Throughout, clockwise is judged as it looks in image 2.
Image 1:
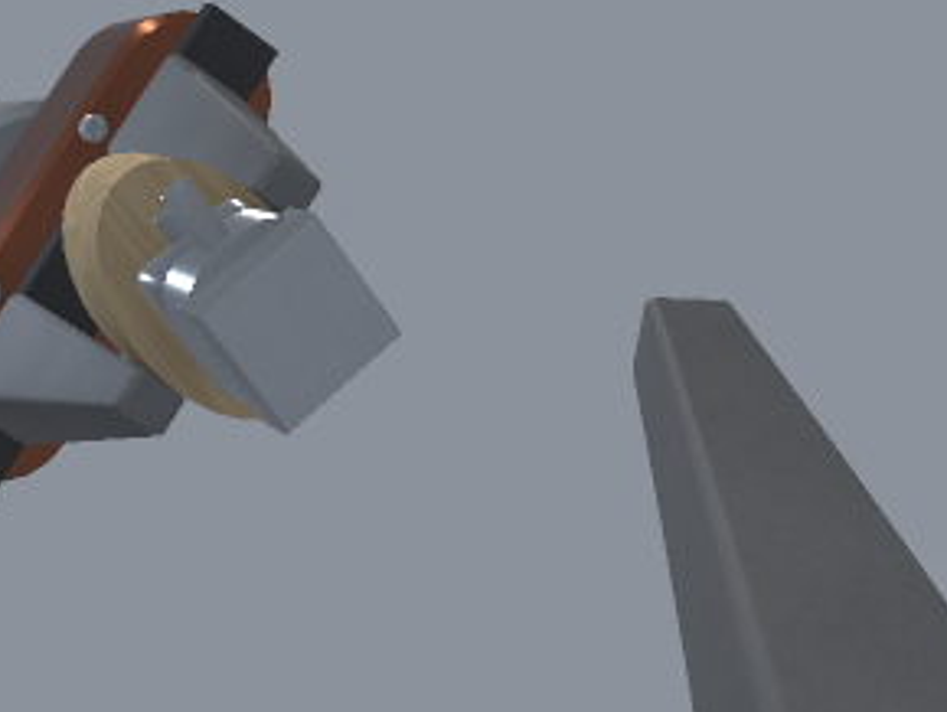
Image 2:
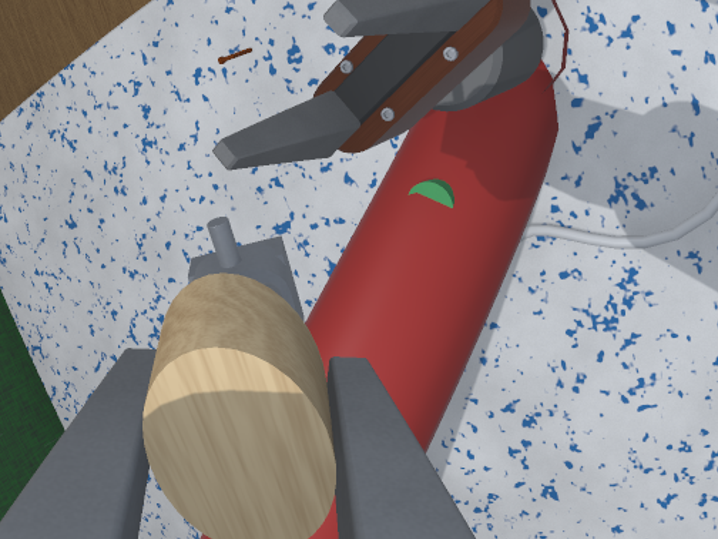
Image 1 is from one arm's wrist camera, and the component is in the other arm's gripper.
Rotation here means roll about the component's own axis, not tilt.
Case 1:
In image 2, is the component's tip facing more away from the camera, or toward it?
Away
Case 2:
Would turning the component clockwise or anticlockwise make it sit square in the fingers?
Clockwise
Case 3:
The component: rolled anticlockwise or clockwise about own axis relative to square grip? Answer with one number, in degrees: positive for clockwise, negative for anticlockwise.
-18
